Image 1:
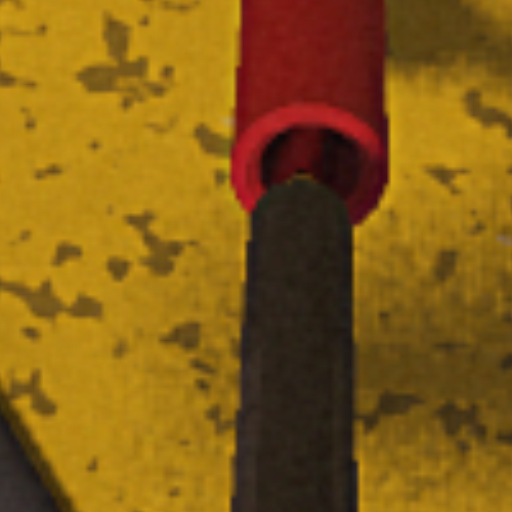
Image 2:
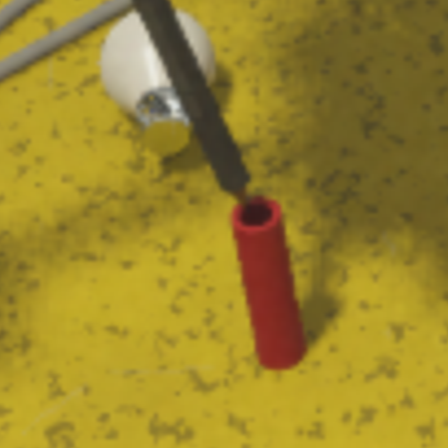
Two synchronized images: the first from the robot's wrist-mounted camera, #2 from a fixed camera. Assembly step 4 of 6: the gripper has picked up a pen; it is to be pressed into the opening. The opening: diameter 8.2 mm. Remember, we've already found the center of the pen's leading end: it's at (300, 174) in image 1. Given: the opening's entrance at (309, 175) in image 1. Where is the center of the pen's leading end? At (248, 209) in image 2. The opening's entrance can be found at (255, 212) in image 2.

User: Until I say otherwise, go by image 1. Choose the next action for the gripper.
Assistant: Tilt the pen's back end 11° away from the viewer, pivoting on its leading end. Move the pen 0.7 mm to the right and 1.8 mm away from the viewer. Then guide it straight in.
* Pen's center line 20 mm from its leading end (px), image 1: (298, 286)
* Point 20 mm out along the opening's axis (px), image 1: (306, 332)
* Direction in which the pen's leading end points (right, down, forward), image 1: [-0.01, -0.18, 0.98]
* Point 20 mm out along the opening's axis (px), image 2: (243, 149)
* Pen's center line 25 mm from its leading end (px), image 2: (214, 137)
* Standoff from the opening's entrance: 2.5 mm
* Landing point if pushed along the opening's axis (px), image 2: (249, 217)
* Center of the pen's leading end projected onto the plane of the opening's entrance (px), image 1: (301, 156)

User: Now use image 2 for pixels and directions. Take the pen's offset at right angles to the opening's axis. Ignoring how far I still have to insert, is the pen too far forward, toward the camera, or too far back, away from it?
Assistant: It's too far forward.

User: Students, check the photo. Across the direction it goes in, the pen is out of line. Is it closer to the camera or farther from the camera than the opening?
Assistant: Closer
